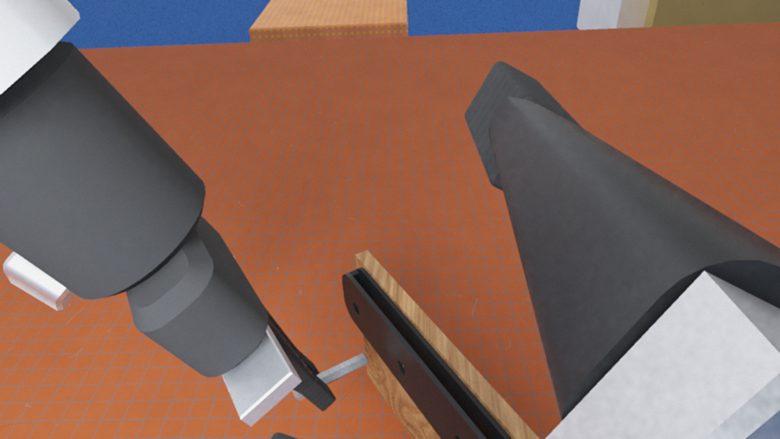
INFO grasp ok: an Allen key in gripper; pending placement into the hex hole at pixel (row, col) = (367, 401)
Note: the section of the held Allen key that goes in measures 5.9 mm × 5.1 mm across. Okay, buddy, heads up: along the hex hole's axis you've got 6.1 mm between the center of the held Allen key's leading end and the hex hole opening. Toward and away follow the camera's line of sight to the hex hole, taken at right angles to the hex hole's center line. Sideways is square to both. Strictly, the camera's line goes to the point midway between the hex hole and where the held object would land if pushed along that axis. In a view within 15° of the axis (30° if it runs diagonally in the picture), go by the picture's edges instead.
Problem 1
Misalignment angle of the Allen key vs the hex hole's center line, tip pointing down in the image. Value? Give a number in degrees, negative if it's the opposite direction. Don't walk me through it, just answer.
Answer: 0.0
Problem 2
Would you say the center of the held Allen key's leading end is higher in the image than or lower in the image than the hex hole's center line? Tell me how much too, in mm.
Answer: higher, 10 mm
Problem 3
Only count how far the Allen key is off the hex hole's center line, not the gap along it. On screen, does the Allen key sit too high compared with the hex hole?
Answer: Yes
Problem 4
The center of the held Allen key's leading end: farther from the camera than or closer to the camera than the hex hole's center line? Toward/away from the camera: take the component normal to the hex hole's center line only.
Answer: farther
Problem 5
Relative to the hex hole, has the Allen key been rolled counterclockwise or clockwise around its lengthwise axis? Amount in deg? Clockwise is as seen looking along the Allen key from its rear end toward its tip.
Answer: Hard to tell from this view: probably between 9.0° clockwise and 26.0° counterclockwise. I'd look again from closer, or from another side.
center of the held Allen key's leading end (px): [365, 358]
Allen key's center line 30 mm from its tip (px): [304, 388]
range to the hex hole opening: 23.3 cm
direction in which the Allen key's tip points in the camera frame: [0.86, -0.33, 0.39]
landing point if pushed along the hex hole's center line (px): [377, 352]
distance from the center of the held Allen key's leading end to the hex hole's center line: 24 mm
